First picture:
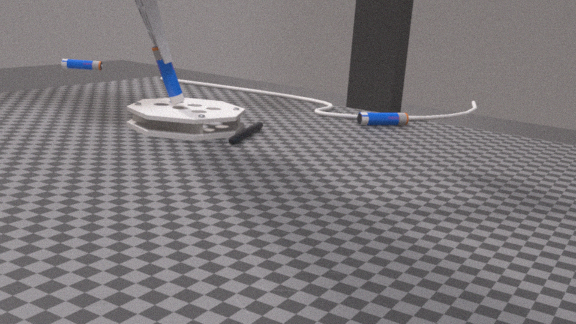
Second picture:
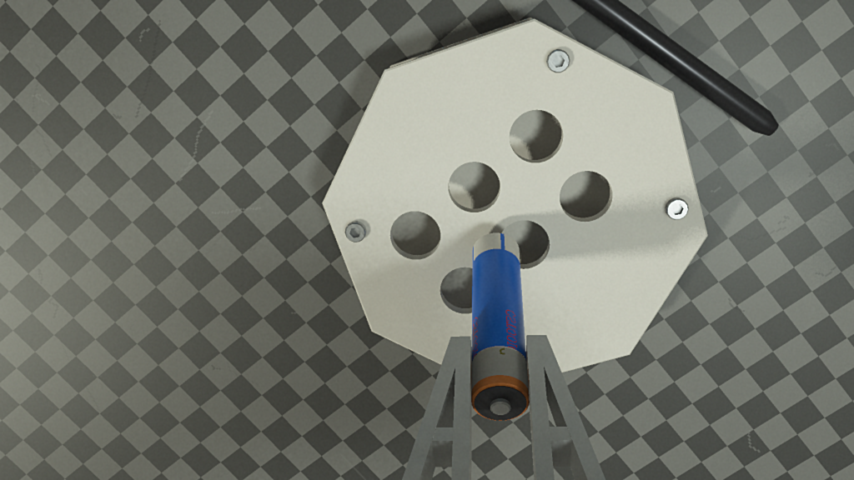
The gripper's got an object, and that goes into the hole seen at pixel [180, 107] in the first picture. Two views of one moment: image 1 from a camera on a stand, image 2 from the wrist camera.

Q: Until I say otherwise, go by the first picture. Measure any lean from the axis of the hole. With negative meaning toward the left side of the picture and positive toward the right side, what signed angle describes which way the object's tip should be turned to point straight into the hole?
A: -20°
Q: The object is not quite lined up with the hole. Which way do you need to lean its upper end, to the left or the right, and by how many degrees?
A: To the right, 20°
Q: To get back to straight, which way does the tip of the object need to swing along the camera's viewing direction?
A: Toward the camera
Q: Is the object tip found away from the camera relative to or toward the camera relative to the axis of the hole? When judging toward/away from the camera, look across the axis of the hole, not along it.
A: Away
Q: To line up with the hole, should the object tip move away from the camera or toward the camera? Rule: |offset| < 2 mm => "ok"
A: Toward
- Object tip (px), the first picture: [178, 101]
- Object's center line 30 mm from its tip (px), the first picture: [164, 63]
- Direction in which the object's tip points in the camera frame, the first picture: [0.27, 0.89, 0.36]
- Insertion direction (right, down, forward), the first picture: [-0.07, 0.97, 0.25]
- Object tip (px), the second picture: [495, 250]
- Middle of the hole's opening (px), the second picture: [523, 244]
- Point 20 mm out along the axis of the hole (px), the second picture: [529, 274]
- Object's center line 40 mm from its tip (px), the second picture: [499, 386]
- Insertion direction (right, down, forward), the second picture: [0.07, -0.30, 0.95]
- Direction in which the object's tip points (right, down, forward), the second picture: [0.05, -0.62, 0.78]
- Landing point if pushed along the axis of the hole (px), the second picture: [495, 245]
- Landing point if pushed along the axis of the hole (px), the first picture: [178, 106]
